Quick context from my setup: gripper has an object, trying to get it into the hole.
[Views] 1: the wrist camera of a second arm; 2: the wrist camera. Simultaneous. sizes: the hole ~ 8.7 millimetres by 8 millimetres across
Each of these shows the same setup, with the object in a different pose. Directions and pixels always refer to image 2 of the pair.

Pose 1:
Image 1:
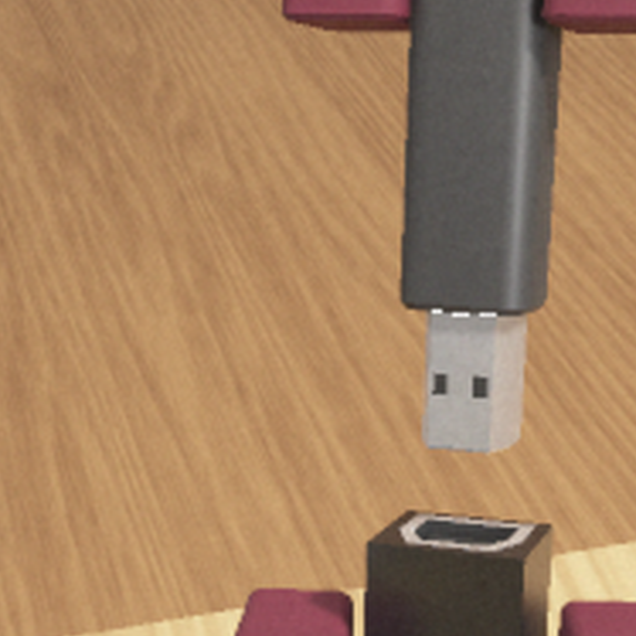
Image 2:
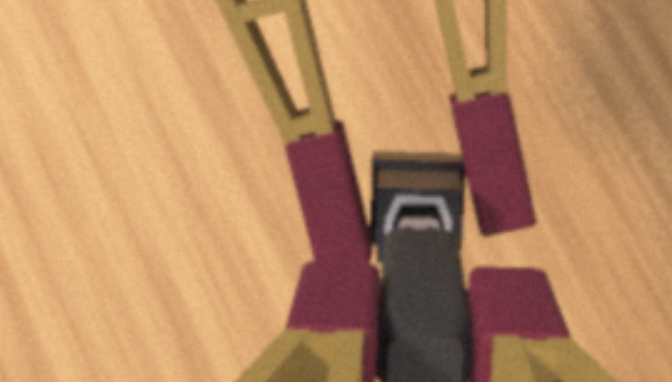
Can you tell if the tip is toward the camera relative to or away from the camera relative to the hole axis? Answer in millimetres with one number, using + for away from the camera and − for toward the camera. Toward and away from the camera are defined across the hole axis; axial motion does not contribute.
0.0
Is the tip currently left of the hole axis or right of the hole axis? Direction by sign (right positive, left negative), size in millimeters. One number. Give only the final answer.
0.0
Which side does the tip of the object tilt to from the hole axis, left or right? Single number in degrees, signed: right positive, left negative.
0
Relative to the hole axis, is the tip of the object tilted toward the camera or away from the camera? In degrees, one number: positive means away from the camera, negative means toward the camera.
0
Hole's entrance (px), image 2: (418, 226)

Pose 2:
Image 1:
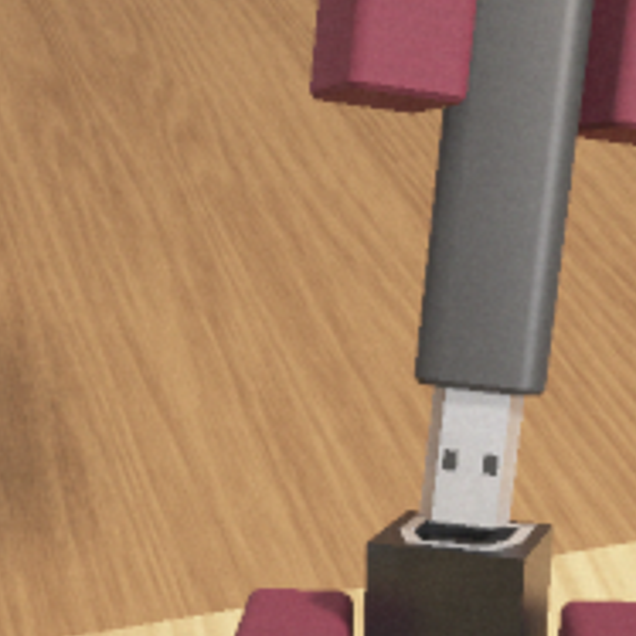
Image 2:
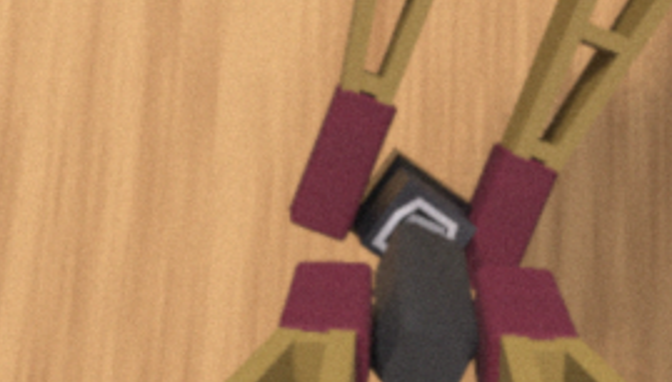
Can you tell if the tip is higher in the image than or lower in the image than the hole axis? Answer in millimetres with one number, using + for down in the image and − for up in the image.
0.3
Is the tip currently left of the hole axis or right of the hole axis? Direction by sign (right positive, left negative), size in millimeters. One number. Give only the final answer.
-0.1
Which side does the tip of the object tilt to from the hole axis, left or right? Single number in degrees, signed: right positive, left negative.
6
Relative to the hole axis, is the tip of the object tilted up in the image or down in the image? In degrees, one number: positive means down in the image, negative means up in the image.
-3
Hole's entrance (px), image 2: (418, 237)

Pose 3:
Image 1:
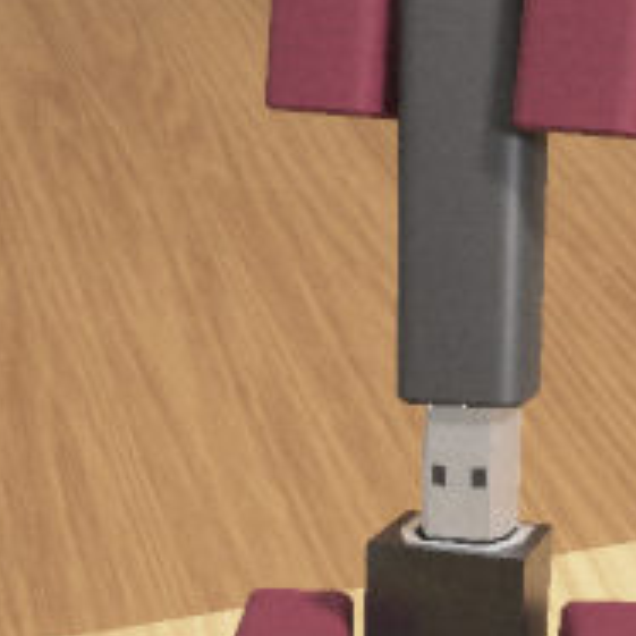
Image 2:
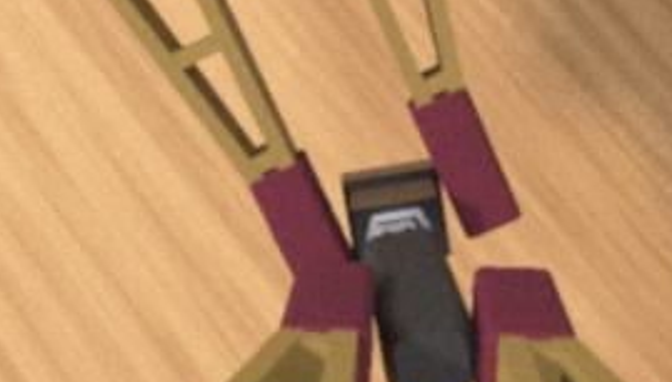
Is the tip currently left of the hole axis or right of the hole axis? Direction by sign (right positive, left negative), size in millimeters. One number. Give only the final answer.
-0.3
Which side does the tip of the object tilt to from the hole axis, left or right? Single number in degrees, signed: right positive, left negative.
-2
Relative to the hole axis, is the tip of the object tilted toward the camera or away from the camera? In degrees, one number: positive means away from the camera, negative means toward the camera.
0
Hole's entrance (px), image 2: (400, 242)
